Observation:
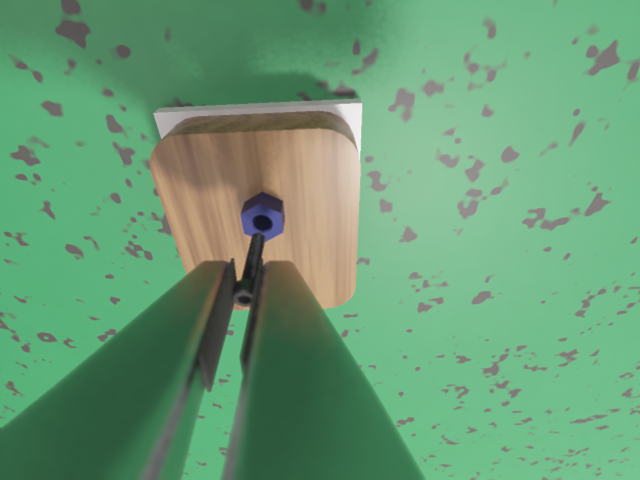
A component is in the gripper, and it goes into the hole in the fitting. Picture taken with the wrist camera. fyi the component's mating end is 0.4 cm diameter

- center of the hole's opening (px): (262, 223)
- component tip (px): (258, 237)
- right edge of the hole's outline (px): (271, 226)
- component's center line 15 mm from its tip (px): (249, 278)
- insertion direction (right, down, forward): [0.02, -0.59, 0.81]
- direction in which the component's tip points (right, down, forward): [0.04, -0.66, 0.75]
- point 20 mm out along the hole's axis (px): (251, 270)
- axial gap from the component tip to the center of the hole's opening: 6.7 mm
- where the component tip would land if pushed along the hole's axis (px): (261, 223)
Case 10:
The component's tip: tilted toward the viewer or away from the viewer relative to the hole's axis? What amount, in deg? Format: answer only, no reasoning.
6° toward
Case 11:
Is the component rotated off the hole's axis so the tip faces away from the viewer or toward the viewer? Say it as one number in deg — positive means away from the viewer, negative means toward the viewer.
-6
